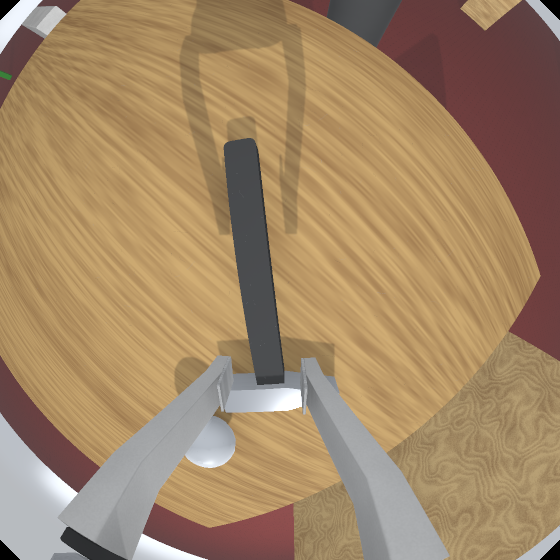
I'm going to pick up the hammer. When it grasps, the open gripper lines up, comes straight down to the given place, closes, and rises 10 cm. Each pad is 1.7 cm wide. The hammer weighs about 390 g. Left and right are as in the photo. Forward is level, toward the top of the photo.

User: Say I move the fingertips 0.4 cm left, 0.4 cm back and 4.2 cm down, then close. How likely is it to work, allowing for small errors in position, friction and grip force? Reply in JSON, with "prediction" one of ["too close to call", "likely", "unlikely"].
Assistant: {"prediction": "too close to call"}
